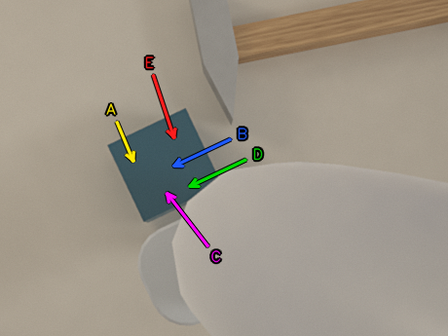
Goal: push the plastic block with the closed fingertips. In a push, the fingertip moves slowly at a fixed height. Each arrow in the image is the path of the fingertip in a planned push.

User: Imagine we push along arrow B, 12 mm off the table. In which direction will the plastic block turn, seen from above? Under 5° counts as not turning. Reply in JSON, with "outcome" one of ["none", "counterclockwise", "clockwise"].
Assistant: {"outcome": "none"}

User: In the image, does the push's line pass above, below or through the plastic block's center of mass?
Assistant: Through it

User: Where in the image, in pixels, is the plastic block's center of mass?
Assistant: (166, 167)

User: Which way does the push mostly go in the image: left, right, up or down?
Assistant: left

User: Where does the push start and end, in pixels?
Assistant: From (230, 139) to (174, 166)
